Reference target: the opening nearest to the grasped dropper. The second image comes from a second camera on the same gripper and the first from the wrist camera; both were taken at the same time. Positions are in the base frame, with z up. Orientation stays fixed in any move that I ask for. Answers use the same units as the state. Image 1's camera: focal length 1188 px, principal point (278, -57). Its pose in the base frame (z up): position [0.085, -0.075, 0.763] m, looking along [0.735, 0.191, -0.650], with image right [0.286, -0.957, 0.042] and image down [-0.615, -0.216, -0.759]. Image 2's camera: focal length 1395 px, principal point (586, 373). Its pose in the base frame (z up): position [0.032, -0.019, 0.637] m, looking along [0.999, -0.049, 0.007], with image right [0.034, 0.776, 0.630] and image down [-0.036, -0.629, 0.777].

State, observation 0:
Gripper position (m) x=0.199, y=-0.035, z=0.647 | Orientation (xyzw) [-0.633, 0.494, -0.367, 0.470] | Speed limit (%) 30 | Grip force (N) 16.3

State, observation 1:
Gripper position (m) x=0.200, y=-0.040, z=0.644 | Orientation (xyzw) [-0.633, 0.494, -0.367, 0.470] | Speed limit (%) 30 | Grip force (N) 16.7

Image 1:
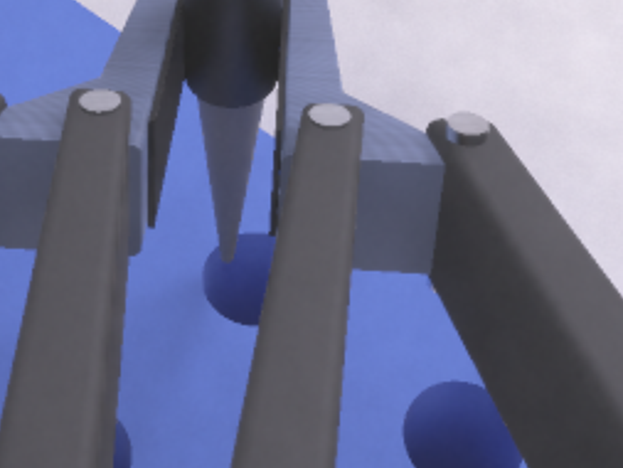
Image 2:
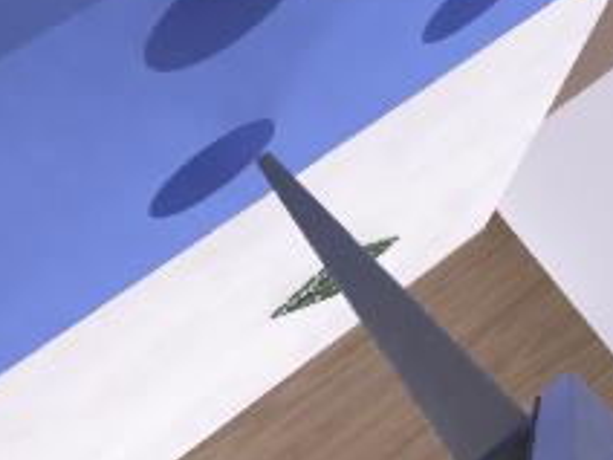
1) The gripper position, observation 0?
x=0.199, y=-0.035, z=0.647
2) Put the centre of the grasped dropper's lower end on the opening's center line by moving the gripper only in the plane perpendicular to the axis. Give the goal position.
x=0.199, y=-0.045, z=0.644
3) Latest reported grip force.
16.7 N
